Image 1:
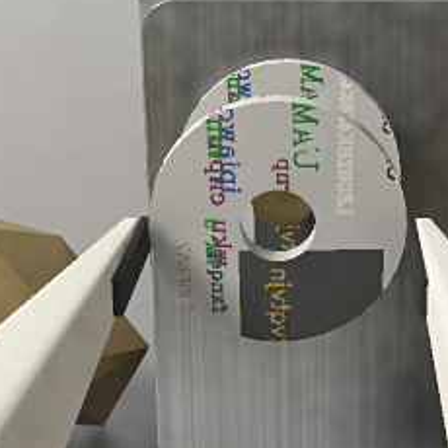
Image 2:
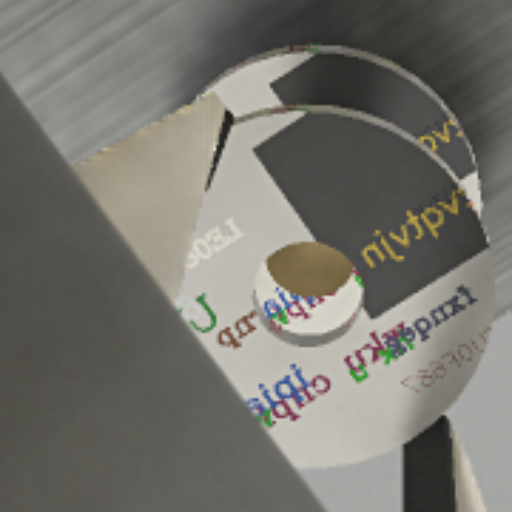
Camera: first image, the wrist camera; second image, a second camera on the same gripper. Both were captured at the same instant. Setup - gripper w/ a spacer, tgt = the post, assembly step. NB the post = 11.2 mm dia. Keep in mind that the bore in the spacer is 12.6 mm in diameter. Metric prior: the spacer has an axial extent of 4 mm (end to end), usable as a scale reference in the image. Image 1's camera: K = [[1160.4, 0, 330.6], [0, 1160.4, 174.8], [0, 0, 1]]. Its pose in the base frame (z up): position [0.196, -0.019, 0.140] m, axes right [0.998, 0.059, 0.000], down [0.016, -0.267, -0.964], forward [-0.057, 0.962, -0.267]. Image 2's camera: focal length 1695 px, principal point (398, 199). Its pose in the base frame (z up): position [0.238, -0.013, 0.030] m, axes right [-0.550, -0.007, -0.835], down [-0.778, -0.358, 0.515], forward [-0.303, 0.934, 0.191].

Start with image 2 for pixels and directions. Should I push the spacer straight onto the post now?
Not yet. Swing the spacer's rear end 4° away from the camera, pivoting on its leading end. Then slide it straight on.
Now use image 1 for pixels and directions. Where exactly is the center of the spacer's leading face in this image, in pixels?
(278, 216)
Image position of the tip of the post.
(282, 197)
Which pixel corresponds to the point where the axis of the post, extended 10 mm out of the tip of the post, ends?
(278, 214)
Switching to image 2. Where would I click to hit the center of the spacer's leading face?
(309, 283)
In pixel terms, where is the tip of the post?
(310, 255)
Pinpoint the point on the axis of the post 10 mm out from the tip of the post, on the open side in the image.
(305, 286)
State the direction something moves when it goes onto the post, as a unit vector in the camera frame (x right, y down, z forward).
[0.01, -0.33, 0.94]
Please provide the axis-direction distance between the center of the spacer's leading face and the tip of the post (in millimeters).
9.8 mm
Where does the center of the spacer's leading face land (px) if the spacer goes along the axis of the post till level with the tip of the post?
(313, 252)
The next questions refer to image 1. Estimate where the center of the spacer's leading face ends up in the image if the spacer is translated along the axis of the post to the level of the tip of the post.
(282, 200)
